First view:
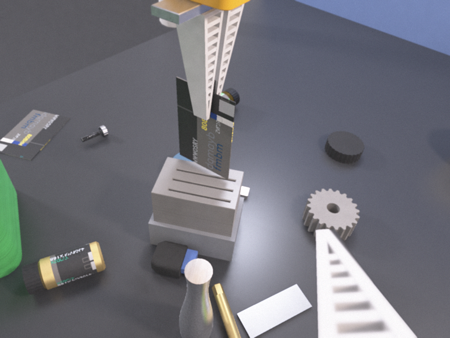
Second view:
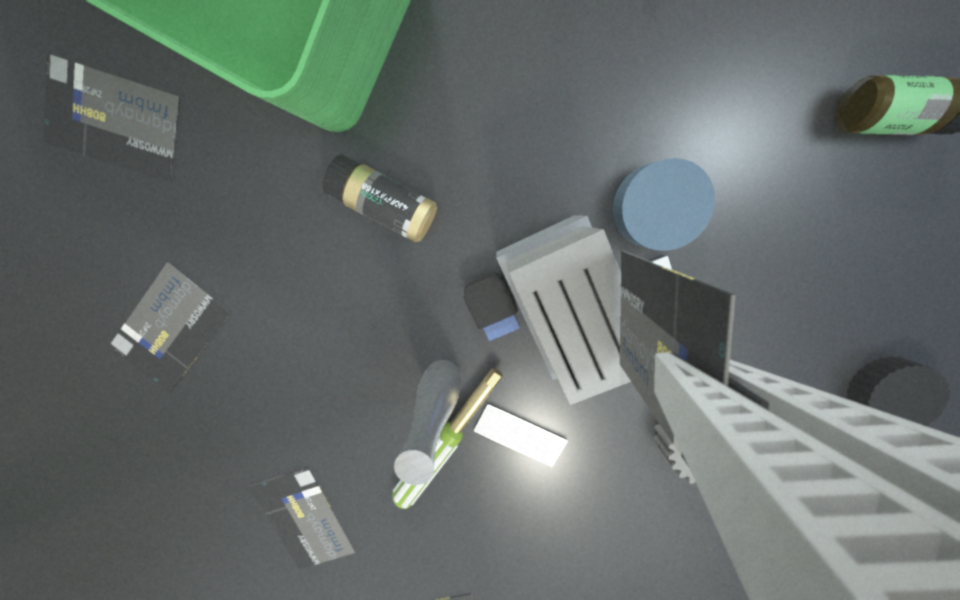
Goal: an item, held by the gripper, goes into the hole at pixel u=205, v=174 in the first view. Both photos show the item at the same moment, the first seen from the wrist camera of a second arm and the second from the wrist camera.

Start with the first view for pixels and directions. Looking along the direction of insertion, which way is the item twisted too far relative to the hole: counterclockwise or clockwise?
clockwise
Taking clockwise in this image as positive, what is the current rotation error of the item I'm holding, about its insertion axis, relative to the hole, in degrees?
+21°
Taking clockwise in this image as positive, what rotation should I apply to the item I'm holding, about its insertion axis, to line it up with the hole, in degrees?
-21°
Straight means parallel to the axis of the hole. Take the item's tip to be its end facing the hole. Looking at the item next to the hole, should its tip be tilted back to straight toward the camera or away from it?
Its tip should be tilted back toward the camera.
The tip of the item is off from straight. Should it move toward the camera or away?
toward
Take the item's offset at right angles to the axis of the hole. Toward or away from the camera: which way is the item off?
Away from the camera
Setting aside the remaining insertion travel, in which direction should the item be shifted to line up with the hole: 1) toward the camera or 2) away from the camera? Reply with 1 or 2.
1
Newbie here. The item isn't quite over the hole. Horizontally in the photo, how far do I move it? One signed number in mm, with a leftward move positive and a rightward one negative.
-2.5 mm
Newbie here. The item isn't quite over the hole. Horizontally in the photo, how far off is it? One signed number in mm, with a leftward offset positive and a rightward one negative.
+2.5 mm
